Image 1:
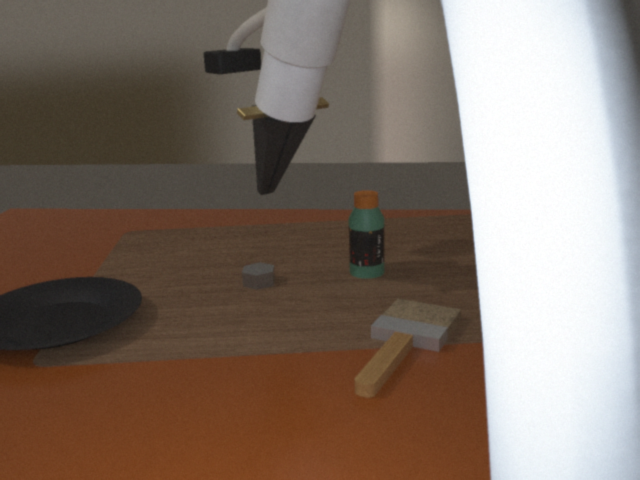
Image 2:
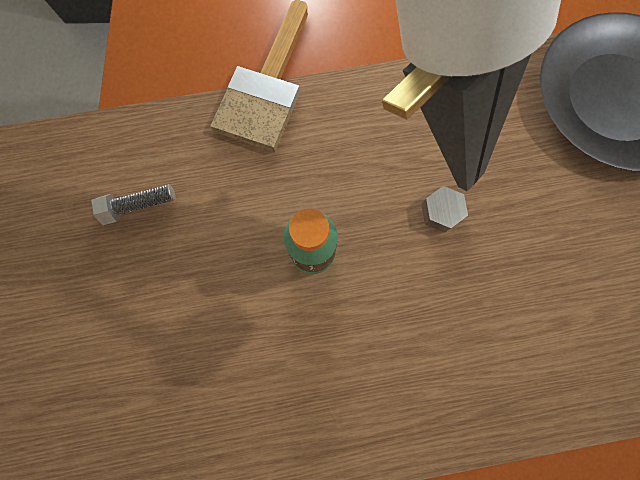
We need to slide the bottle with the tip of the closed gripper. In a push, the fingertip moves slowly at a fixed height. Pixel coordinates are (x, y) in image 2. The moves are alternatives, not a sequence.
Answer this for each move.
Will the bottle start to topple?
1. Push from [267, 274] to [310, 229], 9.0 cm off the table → Yes
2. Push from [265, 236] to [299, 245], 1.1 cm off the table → No
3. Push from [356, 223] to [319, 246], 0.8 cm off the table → No
